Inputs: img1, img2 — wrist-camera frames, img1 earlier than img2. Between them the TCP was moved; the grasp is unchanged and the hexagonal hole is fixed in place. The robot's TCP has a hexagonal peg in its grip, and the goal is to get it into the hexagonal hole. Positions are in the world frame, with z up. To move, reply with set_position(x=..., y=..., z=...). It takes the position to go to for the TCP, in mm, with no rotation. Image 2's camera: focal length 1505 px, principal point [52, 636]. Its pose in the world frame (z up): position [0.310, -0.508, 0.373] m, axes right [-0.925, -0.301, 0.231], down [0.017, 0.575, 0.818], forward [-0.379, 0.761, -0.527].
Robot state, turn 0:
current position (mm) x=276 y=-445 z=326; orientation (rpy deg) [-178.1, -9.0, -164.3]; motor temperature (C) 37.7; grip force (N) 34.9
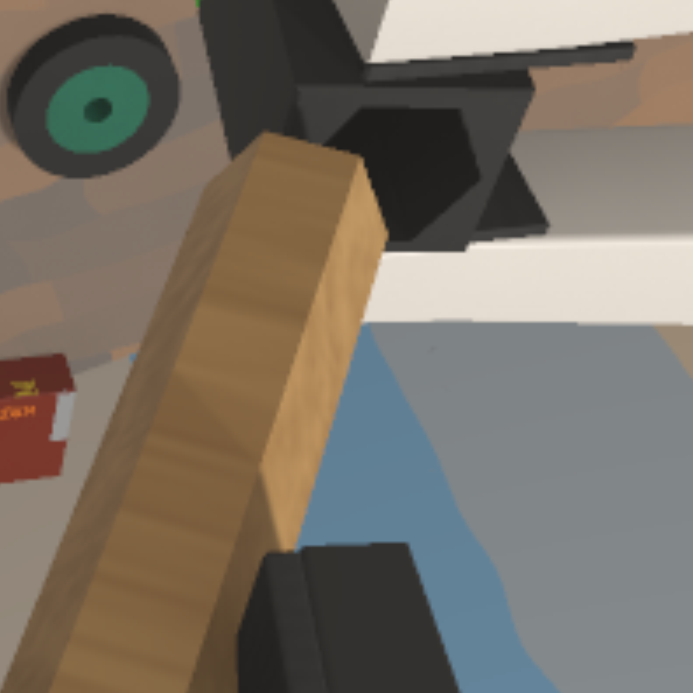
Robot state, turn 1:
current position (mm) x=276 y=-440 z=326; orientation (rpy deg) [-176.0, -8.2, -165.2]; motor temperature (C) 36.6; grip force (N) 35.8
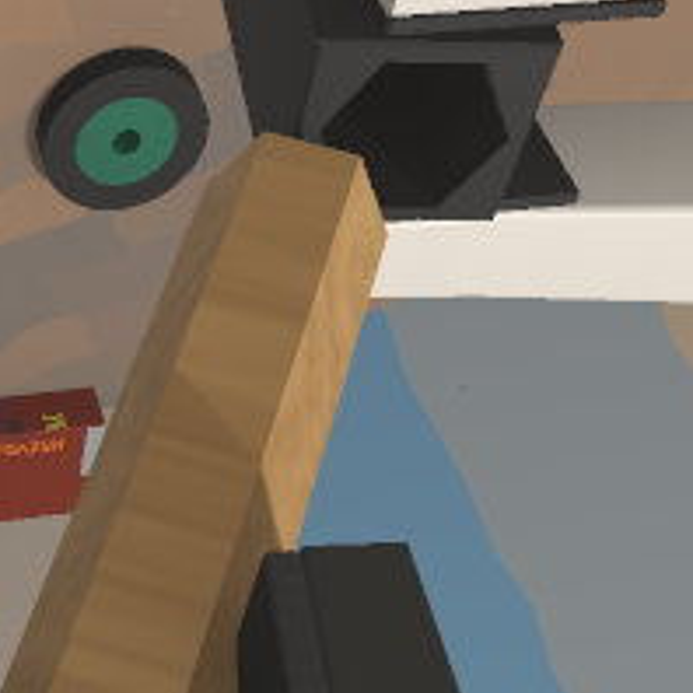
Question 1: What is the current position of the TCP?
x=276 y=-440 z=326
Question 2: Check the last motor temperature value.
36.6 C
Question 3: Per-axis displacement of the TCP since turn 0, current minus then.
x=0 y=5 z=0
